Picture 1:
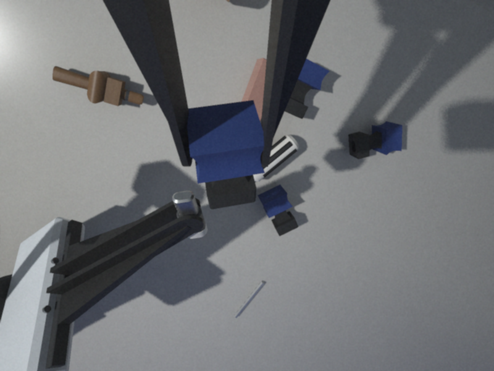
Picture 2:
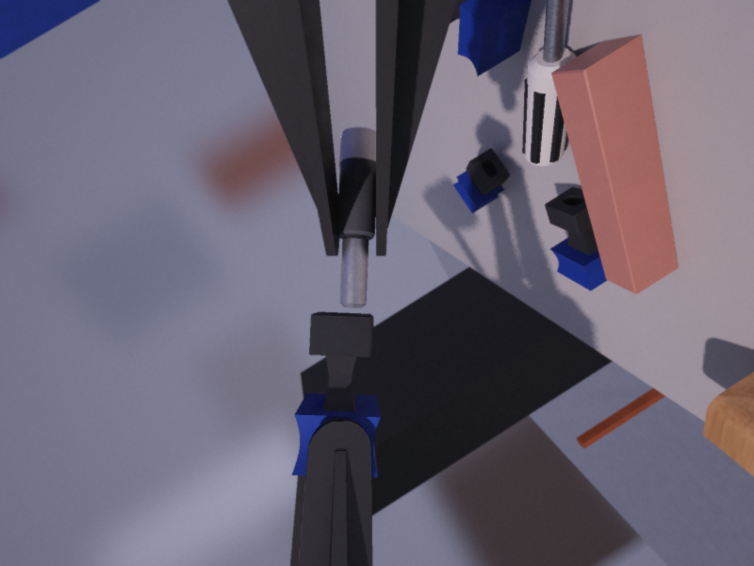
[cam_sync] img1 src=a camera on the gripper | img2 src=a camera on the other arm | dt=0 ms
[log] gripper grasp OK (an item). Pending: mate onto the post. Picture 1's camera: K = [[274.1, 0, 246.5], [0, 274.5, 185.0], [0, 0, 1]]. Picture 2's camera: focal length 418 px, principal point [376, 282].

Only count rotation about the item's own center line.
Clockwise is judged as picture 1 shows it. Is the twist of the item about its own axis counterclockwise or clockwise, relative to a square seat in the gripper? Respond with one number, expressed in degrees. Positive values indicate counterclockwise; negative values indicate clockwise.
10.3

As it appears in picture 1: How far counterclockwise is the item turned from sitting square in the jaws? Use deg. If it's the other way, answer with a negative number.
10.3
